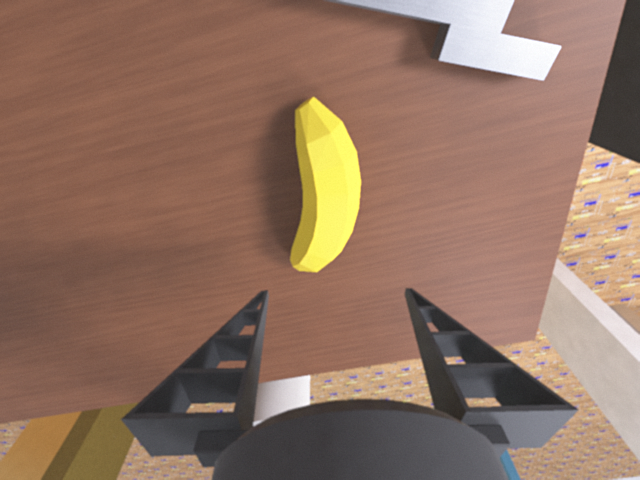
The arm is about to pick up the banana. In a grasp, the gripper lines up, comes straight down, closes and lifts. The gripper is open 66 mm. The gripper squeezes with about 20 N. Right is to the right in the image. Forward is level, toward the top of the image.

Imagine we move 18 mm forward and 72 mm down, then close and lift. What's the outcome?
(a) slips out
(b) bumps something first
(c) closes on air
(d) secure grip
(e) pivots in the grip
d

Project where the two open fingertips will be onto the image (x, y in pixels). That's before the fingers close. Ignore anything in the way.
[279, 192] and [382, 191]

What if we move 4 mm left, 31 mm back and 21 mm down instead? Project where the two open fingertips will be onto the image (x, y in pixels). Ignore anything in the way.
[270, 305] and [380, 303]

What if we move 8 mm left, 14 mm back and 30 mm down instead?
[263, 273] and [374, 272]

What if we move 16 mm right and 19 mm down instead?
[302, 266] and [425, 265]

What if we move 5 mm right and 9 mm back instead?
[279, 305] and [411, 303]
